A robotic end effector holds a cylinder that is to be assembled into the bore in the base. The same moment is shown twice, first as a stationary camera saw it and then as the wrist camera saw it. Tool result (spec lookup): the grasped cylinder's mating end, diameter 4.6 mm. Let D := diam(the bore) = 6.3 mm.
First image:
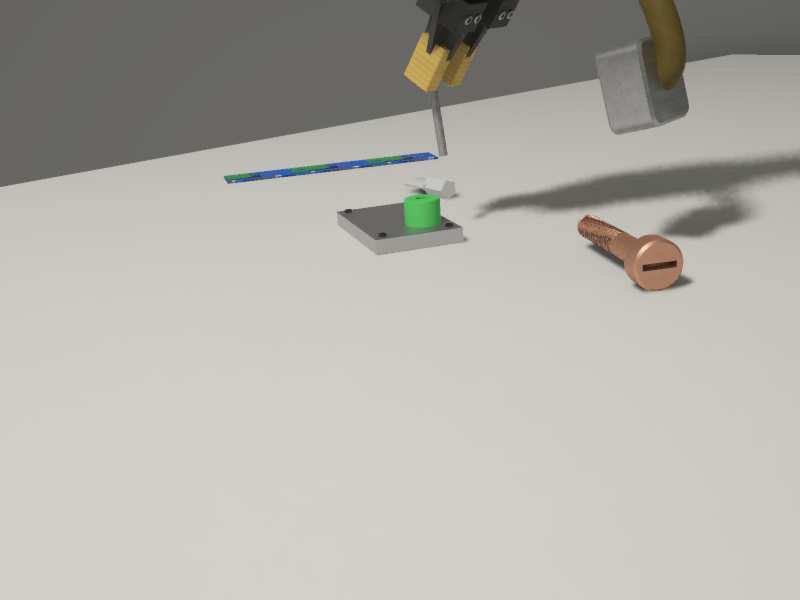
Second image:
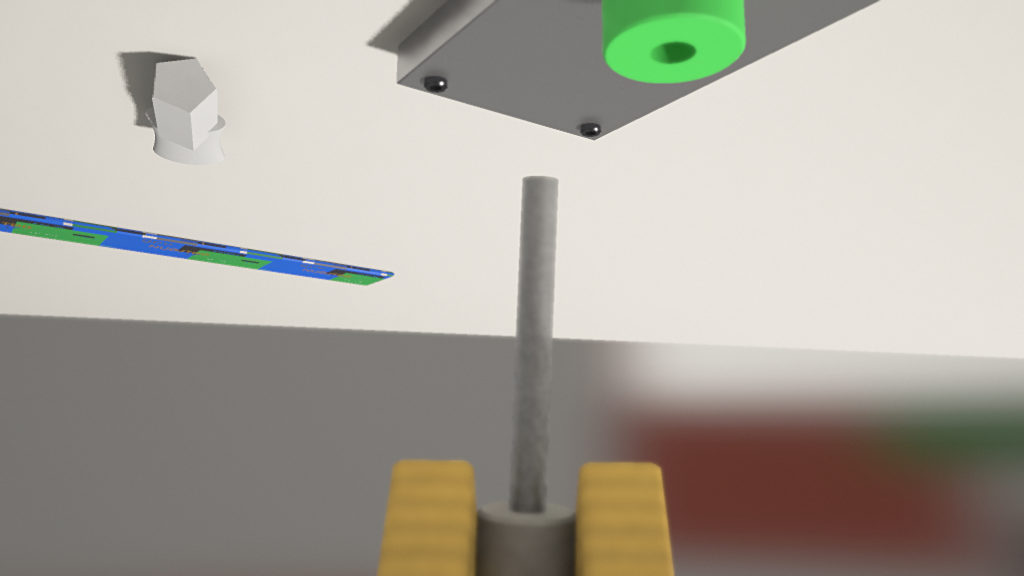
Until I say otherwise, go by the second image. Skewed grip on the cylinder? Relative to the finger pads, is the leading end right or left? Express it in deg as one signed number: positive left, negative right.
-2
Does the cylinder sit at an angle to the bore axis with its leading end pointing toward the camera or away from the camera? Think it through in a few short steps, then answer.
If it were straight, the cylinder would be seen about 71° from end-on
It's seen about 79° from end-on
Its back end leans 79 - 71 = 8° away from the camera, so its leading end points toward the camera
=> Toward
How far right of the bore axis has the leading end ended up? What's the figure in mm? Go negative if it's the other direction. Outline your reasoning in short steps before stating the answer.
Leading end at (540, 179), bore at (673, 53)
Gap along the axis ≈ 19.5 mm
Pushed straight in, it lands at (541, 41)
Its miss has a component of 131.5 px left
Scale that way ≈ 7.41 px/mm
Offset = 131.5 / 7.41 = 17.7 mm
=> -17.7
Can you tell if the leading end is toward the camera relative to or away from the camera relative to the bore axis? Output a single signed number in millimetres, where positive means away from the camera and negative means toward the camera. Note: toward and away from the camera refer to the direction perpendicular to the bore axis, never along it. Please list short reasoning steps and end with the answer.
The second image: leading end at (540, 179), bore at (673, 53)
The first image: leading end at (443, 155), bore at (421, 197)
Let g be the gap along the axis, d the offset away from the second image's camera, and s the offset to the right in the second image
s ≈ -17.8 mm
In the second image it looks 14.4 mm out along the axis: 0.89 g + 0.46 d + 0.04 s = 14.4
In the first image it looks 13.3 mm across the axis (right is positive): -0.86 d - 0.52 s = 13.3
Solving: g = 19.4 mm, d = -4.7 mm
=> -4.7
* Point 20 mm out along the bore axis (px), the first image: (419, 160)
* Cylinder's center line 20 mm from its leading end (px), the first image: (437, 118)
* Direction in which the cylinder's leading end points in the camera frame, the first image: [0.16, 0.97, 0.19]
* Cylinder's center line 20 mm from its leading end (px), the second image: (534, 334)
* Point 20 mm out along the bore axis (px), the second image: (677, 191)
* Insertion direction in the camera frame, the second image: [0.01, -0.98, 0.22]
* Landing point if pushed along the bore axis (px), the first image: (445, 191)
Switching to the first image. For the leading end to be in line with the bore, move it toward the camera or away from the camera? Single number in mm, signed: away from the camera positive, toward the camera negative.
-12.9
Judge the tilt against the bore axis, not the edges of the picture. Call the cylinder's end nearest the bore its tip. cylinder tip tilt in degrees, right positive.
6
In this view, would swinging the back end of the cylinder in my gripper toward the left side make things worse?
Yes
